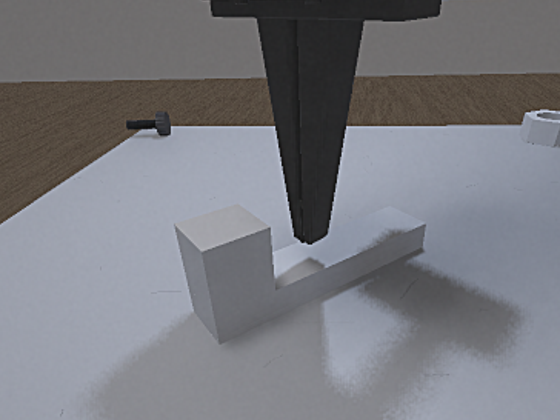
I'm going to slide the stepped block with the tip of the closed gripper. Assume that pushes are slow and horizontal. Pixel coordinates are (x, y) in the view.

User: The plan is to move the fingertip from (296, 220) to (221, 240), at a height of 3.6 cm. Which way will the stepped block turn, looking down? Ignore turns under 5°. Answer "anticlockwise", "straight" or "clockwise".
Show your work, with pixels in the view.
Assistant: In the view, it goes mostly left.
The center of mass is at (292, 262). Projected to the push's height, it's at (290, 223).
The push's line passes through the center of mass.
Pushing left, through the center of mass, slides it with almost no turn.
Answer: straight
